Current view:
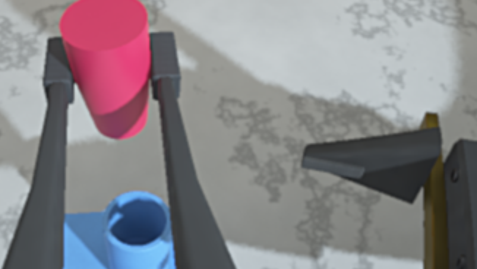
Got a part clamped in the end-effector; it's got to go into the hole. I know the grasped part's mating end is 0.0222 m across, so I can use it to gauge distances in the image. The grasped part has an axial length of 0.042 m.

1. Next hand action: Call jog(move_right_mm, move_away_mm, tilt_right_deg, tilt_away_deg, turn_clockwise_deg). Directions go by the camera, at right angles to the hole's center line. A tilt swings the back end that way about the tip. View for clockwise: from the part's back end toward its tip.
jog(3.5, -10.4, 4, 0, 0)
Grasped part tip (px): (120, 117)
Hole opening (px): (136, 220)
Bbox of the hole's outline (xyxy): [107, 195, 166, 246]
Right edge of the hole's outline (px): (166, 218)
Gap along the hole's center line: 53 mm
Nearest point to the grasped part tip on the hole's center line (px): (133, 143)
